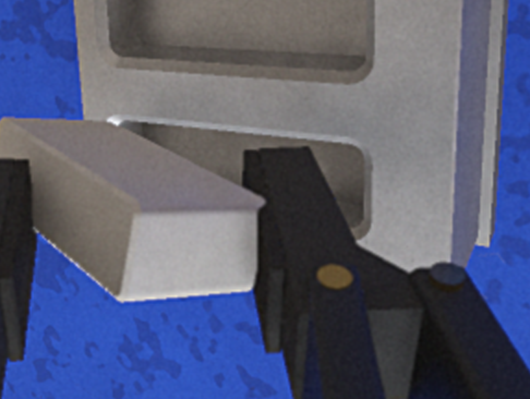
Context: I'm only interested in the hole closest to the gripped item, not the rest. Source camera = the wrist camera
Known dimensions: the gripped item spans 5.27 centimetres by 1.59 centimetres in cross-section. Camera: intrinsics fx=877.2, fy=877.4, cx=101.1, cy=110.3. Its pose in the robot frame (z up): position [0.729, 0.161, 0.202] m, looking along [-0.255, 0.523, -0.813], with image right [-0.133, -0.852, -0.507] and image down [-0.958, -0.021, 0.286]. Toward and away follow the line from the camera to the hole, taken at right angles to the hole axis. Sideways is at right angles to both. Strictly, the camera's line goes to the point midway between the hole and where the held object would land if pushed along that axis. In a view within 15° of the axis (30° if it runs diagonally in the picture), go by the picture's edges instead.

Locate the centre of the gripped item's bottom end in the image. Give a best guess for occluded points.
(172, 195)
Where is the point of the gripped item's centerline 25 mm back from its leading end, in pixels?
(51, 197)
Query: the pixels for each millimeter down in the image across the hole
4.9
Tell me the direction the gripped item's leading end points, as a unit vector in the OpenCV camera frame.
[0.86, 0.04, 0.51]
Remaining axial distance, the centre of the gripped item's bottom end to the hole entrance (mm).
22.8 mm
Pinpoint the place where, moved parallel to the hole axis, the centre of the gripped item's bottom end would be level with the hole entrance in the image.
(221, 155)
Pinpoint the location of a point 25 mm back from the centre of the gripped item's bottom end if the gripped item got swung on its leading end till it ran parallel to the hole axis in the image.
(103, 252)
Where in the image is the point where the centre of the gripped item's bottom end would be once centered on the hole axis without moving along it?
(180, 217)
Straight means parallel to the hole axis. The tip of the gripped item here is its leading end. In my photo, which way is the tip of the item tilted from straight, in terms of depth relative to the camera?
Toward the camera
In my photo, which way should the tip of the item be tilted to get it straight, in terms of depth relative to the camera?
Away from the camera
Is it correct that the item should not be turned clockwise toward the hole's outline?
Yes
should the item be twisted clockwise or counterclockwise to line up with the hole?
counterclockwise
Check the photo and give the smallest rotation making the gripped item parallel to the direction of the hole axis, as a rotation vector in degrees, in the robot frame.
[28, -17, 0]
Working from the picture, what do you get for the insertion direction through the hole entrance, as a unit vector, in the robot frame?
[0.00, 0.00, -1.00]
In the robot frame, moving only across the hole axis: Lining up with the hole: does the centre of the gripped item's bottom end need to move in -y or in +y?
-y
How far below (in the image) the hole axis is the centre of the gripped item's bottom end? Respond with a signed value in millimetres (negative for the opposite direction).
-3.9
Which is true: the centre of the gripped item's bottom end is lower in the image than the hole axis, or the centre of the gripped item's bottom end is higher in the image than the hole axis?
Higher
